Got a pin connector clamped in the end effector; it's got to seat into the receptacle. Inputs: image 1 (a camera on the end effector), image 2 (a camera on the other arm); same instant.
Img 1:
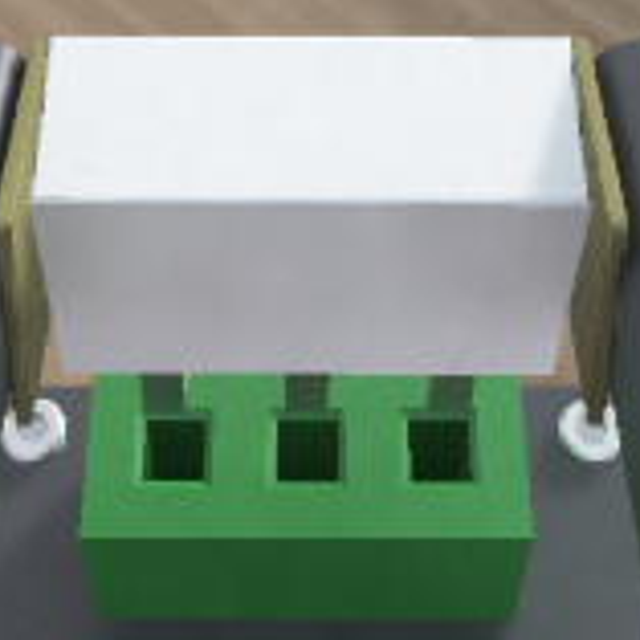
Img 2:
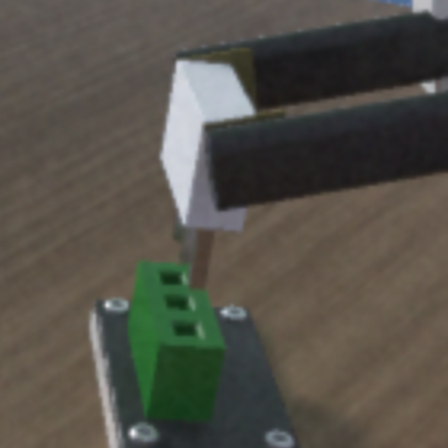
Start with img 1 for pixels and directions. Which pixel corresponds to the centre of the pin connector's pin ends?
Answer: (306, 393)
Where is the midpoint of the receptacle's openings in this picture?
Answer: (306, 446)
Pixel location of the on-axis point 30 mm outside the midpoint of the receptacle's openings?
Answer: (307, 285)
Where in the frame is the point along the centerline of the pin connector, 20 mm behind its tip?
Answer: (308, 280)
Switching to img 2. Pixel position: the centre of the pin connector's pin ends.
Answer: (187, 261)
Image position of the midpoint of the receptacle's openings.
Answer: (179, 302)
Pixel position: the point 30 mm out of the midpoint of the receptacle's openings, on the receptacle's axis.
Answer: (199, 190)
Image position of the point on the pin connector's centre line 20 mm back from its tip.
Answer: (201, 184)
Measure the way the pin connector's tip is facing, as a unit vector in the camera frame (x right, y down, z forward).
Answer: [-0.14, 0.91, 0.40]
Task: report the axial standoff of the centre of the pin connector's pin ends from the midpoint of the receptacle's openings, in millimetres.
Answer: 11.3
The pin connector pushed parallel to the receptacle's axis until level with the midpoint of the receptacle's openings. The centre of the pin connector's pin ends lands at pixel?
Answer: (180, 302)
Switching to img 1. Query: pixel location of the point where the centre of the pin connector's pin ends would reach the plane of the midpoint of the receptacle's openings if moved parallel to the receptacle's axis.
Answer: (306, 448)
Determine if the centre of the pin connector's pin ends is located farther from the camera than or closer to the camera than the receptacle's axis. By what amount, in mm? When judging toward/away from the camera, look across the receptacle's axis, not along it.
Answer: 0.1 mm closer
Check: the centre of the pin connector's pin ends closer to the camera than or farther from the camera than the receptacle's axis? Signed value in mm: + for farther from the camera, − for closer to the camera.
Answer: -0.1
